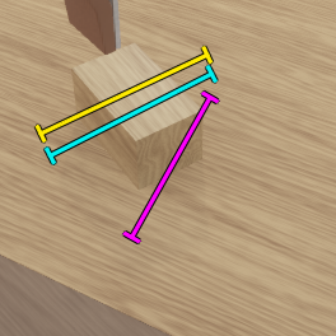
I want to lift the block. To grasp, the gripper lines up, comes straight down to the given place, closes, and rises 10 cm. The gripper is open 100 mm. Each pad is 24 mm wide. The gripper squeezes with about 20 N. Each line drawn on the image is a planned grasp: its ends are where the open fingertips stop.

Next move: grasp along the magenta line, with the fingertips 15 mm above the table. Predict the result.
It slips out as the fingers close.
